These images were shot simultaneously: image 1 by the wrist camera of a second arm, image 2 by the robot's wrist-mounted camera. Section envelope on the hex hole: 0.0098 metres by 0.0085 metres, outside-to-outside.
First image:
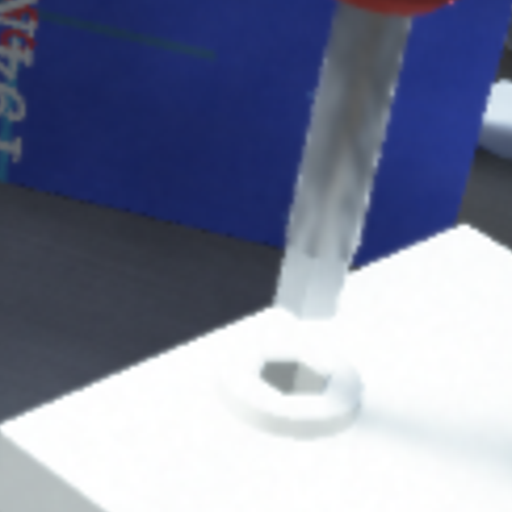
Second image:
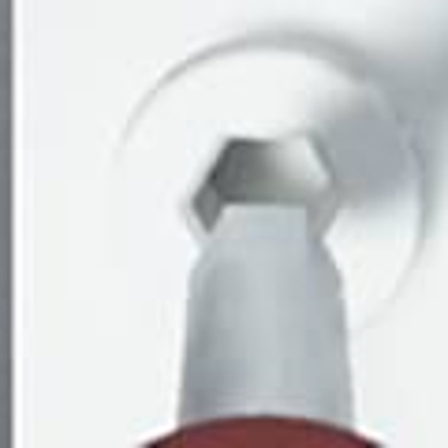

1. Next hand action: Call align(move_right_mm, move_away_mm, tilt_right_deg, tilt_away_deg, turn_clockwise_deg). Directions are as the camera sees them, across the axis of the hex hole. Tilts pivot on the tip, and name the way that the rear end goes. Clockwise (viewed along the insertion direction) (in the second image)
align(0.0, -0.2, 0, 0, 0)
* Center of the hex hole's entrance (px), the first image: (292, 372)
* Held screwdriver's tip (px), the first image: (306, 306)
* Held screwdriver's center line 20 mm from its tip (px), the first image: (337, 172)
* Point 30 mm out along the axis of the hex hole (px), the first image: (337, 176)
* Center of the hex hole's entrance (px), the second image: (266, 208)
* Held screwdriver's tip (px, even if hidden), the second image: (266, 270)
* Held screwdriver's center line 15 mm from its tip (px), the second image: (265, 367)
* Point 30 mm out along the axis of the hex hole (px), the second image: (264, 392)
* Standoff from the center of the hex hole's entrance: 11 mm
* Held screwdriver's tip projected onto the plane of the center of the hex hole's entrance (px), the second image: (266, 212)
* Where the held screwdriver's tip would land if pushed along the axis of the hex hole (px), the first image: (291, 373)
